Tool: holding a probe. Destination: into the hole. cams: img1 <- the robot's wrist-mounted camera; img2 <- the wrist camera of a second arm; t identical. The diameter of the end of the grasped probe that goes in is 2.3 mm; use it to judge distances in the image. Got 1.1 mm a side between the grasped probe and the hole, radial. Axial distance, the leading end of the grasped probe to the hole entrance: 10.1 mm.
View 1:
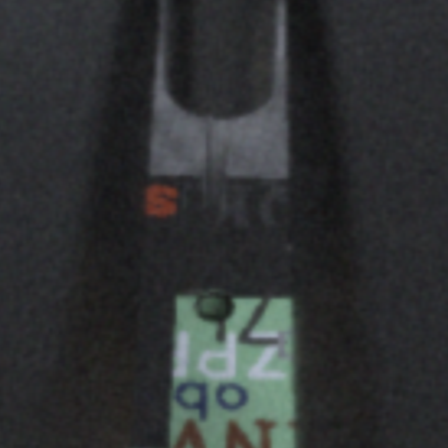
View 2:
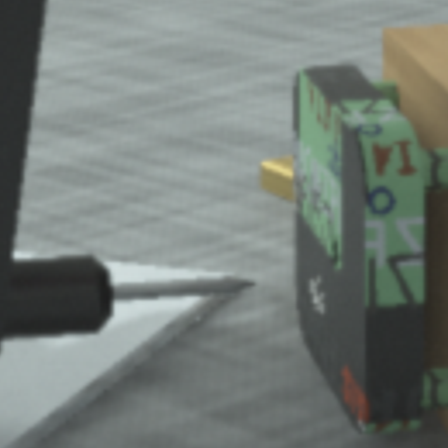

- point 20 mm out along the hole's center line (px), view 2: (178, 263)
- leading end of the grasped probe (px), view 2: (257, 283)
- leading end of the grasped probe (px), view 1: (214, 225)
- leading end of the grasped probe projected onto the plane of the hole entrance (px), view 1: (213, 283)
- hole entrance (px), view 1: (214, 306)
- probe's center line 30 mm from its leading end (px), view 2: (19, 299)
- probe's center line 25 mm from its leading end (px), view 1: (220, 45)
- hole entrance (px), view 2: (335, 252)

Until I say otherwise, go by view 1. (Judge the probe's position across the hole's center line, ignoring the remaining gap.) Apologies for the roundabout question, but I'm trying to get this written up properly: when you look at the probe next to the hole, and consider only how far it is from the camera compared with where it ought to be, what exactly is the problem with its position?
It's too far from the camera

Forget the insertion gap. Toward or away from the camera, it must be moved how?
Toward the camera
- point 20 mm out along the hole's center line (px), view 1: (218, 184)
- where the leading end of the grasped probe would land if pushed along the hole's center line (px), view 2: (335, 277)

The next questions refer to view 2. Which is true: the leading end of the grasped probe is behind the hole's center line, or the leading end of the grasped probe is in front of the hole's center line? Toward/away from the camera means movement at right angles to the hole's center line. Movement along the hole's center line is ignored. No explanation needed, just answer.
behind

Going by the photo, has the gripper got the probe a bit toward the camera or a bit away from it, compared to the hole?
A bit away from the camera, 0.8 mm.
